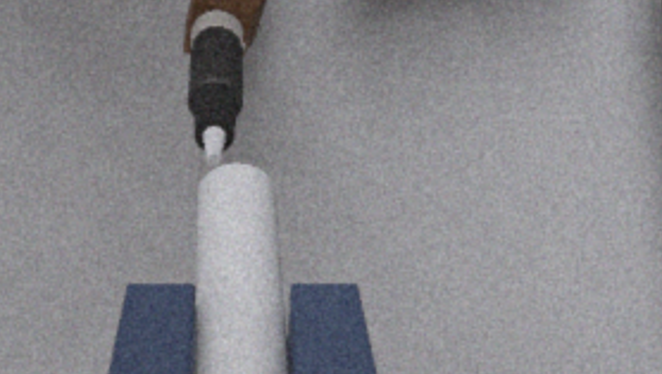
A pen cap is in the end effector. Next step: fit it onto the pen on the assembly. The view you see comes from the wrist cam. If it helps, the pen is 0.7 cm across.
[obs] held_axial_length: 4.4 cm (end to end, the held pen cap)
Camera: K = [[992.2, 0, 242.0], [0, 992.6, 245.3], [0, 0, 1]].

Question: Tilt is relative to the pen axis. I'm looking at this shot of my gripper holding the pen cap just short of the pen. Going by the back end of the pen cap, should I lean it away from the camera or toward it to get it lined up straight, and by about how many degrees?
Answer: Toward the camera, 5°
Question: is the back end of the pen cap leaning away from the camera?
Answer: yes
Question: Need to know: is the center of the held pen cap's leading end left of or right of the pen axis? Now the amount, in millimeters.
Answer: Right, 3.4 mm
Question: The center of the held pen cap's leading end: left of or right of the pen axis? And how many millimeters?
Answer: Right, 3.4 mm
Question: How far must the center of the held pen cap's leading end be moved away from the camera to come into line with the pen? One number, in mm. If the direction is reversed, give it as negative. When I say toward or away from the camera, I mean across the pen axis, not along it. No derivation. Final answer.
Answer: 0.6
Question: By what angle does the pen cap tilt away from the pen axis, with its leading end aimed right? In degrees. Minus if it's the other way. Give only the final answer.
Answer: -1
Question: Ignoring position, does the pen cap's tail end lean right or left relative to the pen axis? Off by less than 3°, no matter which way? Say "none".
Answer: none
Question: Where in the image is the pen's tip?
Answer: (213, 159)
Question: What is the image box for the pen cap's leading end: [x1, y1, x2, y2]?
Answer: [197, 162, 274, 222]
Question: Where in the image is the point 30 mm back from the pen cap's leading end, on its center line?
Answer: (241, 351)
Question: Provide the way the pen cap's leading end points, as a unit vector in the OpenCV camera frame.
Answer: [-0.03, -0.68, 0.74]
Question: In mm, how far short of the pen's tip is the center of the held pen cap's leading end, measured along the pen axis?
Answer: 9.6 mm
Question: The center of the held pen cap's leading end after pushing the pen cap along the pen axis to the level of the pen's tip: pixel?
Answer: (236, 156)
